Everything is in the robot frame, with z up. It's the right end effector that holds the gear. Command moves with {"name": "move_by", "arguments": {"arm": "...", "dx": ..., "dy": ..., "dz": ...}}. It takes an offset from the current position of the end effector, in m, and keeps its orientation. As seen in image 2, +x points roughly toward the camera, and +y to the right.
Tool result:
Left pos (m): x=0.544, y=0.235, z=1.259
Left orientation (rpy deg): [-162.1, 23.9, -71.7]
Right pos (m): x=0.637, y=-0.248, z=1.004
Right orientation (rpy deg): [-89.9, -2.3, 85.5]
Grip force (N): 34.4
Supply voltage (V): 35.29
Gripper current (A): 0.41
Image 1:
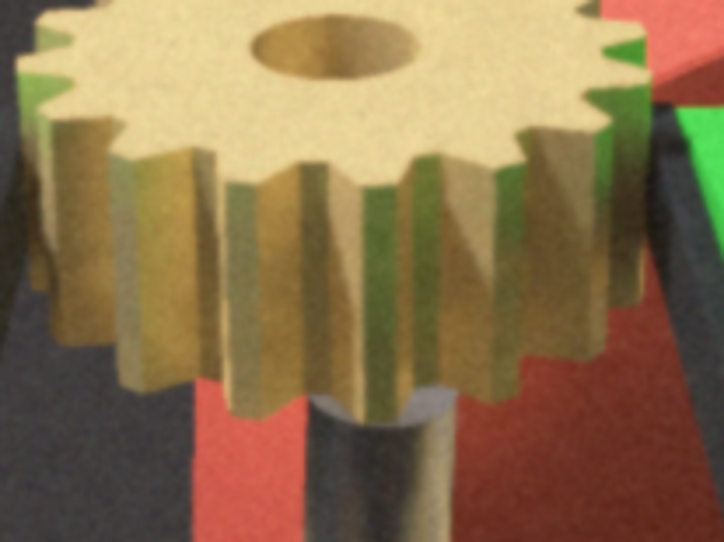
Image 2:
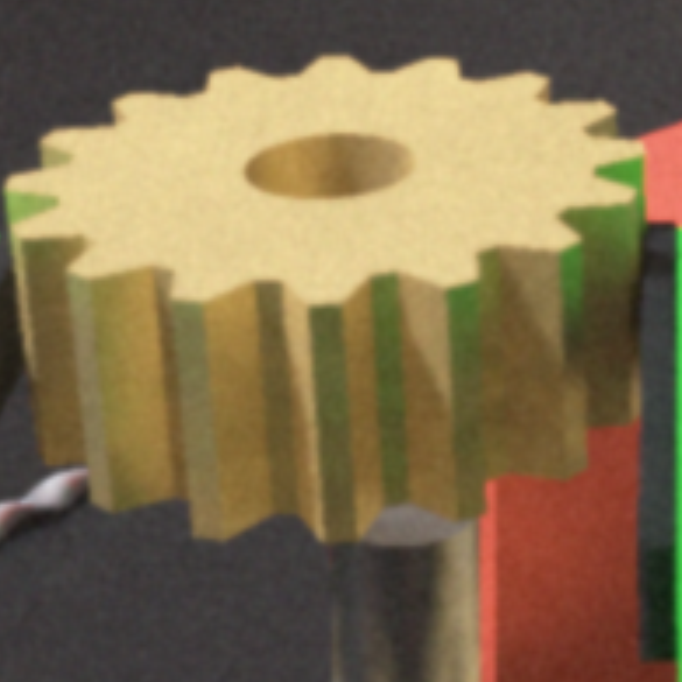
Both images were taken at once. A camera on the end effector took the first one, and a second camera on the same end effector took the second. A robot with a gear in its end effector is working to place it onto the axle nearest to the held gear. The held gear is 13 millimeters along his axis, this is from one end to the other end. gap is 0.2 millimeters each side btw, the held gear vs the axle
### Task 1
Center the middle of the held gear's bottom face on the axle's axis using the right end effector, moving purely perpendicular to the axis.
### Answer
{"name": "move_by", "arguments": {"arm": "right", "dx": -0.003, "dy": 0.003, "dz": 0.000}}

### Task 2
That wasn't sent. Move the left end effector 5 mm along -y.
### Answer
{"name": "move_by", "arguments": {"arm": "left", "dx": 0.000, "dy": -0.005, "dz": 0.000}}
